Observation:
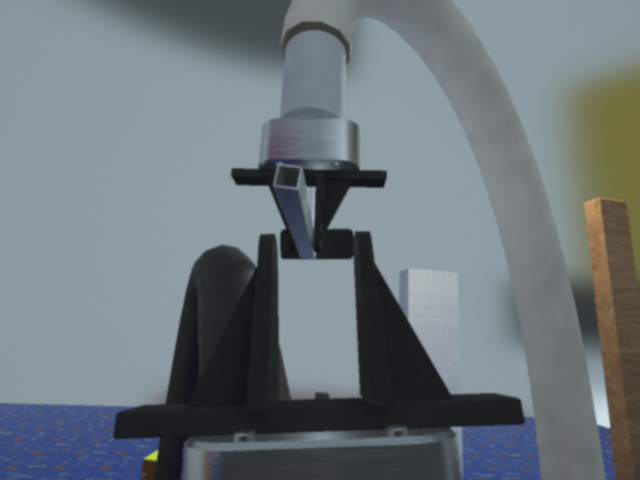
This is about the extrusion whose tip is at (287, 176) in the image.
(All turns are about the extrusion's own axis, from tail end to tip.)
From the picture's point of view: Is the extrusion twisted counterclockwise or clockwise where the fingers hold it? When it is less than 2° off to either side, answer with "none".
Clockwise
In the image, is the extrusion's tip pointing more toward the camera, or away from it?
Toward
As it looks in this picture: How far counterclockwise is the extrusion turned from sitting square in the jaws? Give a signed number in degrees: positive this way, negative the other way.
-7
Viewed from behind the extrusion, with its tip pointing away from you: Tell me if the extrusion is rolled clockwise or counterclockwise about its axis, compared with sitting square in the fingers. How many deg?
Counterclockwise, 7°
